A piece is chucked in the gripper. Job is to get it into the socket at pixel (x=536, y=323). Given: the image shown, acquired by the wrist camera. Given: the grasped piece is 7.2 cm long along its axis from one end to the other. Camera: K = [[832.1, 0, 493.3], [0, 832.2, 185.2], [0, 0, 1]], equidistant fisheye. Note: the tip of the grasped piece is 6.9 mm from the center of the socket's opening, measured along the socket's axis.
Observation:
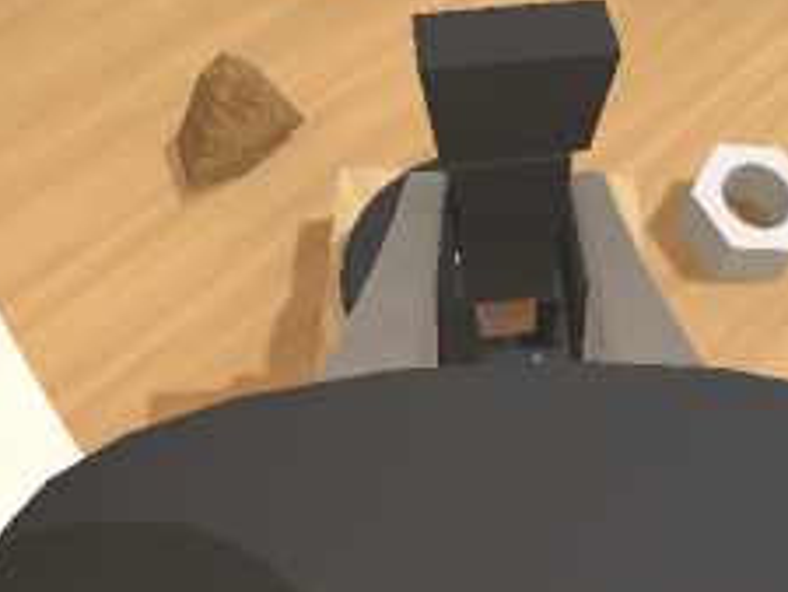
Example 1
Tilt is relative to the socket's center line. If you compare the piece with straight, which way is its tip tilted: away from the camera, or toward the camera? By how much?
Toward the camera, 2 degrees
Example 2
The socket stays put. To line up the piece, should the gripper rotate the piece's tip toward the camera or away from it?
Rotate the tip 2° away from the camera.
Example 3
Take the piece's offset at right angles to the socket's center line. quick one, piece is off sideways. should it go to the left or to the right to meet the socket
to the right
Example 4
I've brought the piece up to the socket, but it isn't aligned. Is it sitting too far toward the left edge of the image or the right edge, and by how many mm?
The left edge, 6.5 mm
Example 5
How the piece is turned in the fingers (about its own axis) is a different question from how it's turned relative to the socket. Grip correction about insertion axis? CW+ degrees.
+8°
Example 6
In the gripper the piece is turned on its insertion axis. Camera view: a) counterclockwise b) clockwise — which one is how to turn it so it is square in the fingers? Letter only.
b
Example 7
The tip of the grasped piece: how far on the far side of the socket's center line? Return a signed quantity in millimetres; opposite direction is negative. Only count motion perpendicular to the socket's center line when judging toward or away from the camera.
-2.1
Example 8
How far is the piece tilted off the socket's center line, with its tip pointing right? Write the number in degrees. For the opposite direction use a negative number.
3
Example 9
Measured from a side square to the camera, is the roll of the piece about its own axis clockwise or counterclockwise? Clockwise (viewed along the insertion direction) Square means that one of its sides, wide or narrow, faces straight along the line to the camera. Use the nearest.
counterclockwise
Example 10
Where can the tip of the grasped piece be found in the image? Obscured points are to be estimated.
(503, 312)
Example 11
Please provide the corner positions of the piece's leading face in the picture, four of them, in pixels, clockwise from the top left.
(476, 293), (524, 288), (531, 331), (482, 337)
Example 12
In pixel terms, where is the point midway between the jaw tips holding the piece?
(506, 203)
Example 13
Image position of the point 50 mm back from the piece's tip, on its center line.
(510, 146)
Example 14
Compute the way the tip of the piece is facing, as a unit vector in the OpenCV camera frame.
[-0.01, 0.58, 0.81]
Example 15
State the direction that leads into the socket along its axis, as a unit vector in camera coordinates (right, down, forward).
[-0.05, 0.55, 0.83]
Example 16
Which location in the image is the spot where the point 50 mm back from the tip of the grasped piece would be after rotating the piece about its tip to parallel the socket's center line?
(525, 157)
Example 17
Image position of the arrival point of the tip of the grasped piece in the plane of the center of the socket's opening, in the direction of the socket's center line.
(501, 327)
